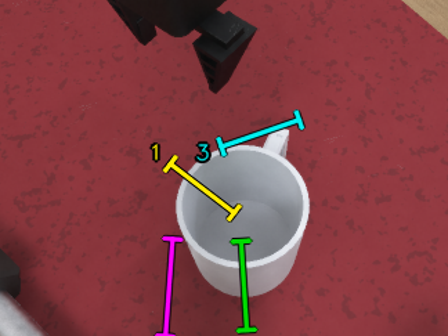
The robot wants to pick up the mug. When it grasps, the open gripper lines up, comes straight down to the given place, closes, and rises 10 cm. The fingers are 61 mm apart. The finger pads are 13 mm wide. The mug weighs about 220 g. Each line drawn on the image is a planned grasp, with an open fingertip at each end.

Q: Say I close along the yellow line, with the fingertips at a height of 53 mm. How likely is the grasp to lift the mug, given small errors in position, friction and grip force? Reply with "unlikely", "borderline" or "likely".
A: likely
